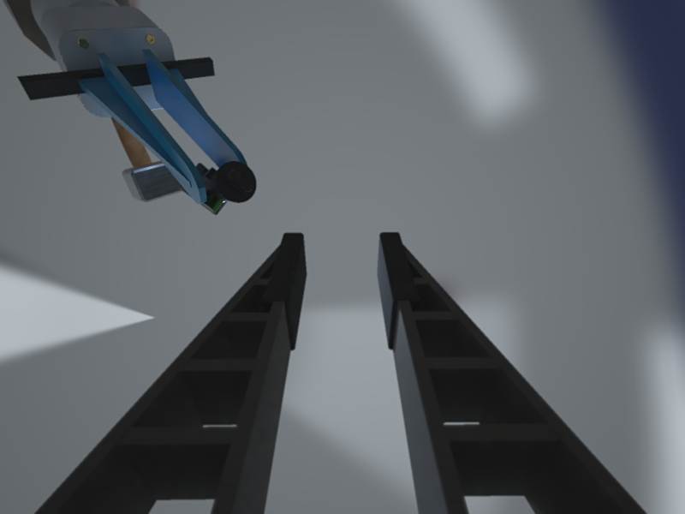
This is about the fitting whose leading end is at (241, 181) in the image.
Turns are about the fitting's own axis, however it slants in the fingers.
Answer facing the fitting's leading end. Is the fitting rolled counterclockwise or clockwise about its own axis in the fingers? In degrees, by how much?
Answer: 32° counterclockwise

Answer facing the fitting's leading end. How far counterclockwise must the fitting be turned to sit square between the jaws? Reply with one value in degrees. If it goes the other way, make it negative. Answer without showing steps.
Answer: -32

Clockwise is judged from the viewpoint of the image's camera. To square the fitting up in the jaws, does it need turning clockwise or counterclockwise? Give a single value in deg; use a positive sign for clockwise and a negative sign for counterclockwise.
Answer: 32
